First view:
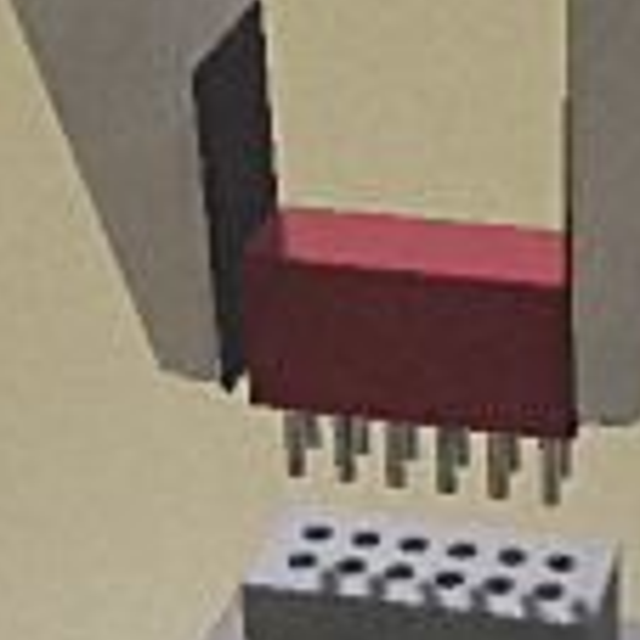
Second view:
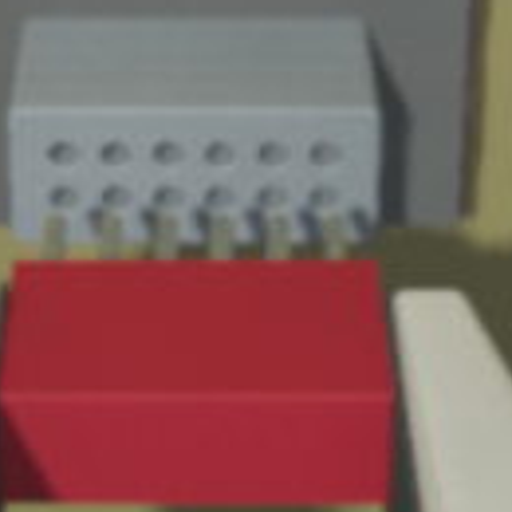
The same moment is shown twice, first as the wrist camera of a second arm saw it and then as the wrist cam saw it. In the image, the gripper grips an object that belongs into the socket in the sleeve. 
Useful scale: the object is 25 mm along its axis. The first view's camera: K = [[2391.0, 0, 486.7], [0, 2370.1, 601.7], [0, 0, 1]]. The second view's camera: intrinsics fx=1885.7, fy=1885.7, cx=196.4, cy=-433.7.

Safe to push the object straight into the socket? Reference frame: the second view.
Yes. It's lined up and straight, so push it straight in.
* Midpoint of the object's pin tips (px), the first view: [429, 472]
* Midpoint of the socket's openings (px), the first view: [431, 561]
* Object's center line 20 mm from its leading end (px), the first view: [421, 291]
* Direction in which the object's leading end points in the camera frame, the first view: [0.02, 0.82, 0.58]
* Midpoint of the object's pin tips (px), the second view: [194, 245]
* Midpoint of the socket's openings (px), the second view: [194, 178]
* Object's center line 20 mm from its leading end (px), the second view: [194, 406]
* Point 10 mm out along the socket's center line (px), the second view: [194, 246]
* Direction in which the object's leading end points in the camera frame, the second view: [0.00, -0.32, 0.95]
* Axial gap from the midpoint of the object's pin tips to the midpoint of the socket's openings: 10 mm
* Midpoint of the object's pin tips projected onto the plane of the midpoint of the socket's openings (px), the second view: [194, 175]
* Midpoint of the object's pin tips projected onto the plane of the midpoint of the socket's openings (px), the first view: [432, 559]
